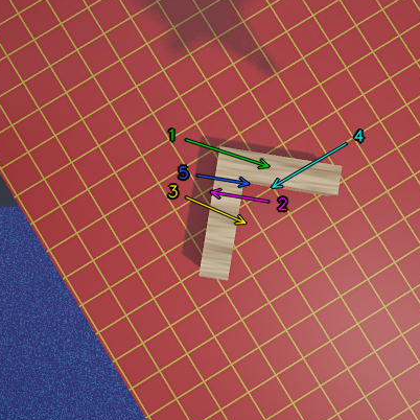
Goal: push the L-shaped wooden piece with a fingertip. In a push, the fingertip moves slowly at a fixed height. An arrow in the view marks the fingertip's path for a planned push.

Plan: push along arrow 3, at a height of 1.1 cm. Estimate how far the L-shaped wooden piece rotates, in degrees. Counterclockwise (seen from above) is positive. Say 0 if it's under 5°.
23
